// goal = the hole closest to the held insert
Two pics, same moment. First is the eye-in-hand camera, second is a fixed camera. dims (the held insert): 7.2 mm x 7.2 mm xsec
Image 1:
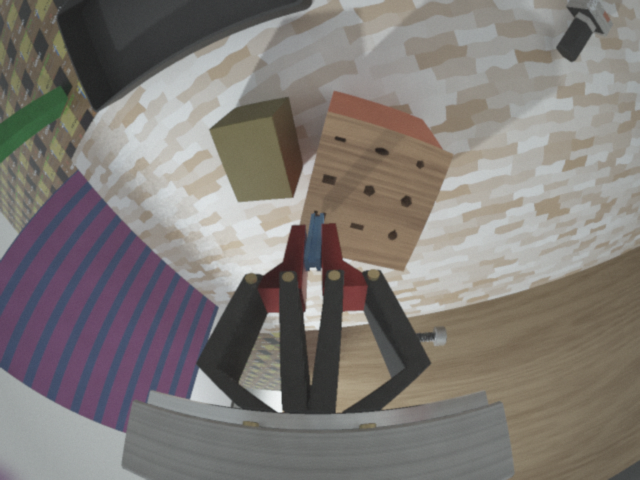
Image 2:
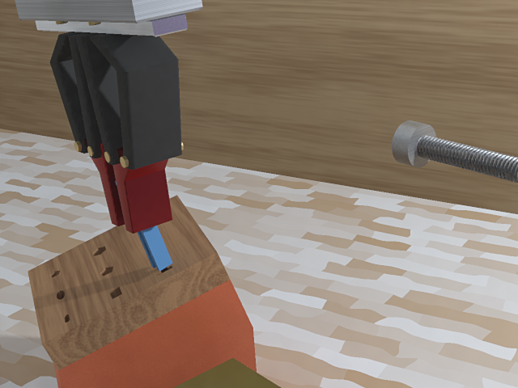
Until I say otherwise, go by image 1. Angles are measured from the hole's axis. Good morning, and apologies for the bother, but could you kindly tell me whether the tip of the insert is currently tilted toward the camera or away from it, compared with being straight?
Toward

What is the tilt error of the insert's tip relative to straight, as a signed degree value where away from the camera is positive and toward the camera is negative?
-4°

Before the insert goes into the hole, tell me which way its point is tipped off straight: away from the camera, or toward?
Toward

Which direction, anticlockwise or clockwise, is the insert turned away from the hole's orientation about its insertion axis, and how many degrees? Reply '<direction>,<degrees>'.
anticlockwise,17

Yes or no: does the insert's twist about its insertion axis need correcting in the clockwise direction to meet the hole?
Yes

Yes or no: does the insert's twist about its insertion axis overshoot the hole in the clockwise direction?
No
